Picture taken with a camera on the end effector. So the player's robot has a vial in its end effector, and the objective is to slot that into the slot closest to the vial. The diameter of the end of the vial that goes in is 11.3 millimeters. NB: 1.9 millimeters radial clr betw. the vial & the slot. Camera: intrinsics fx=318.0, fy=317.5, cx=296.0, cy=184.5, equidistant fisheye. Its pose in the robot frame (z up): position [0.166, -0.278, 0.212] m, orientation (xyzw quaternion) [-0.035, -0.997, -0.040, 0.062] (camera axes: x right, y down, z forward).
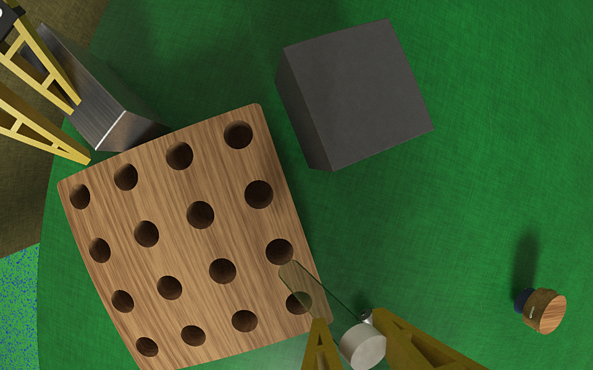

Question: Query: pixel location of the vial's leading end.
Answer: (289, 270)
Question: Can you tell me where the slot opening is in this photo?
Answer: (279, 252)
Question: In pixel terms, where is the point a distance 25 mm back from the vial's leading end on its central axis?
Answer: (312, 295)
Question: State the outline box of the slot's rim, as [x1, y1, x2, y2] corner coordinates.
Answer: [265, 238, 293, 265]
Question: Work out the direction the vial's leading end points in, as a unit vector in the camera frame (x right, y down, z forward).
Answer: [-0.39, -0.17, 0.91]
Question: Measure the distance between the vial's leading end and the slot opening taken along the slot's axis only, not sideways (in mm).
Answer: 26
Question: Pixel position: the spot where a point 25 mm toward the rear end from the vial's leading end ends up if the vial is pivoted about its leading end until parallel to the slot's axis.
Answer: (295, 291)
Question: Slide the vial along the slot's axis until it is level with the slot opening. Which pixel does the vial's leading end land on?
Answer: (284, 253)
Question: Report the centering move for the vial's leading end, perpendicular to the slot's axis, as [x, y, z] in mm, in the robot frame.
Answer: [2.4, -1.3, 0.0]
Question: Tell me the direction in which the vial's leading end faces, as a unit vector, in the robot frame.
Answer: [0.26, -0.12, -0.96]
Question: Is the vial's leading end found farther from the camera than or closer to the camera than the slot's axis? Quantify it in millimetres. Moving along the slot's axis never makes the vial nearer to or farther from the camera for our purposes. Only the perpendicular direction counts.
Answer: 2 mm farther
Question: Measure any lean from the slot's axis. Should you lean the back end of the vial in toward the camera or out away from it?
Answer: toward
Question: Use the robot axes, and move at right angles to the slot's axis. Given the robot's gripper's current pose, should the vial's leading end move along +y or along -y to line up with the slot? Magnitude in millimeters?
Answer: 1 mm -y
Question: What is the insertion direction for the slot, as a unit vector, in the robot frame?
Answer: [0.00, 0.00, -1.00]
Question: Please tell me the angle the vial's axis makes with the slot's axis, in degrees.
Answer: 17
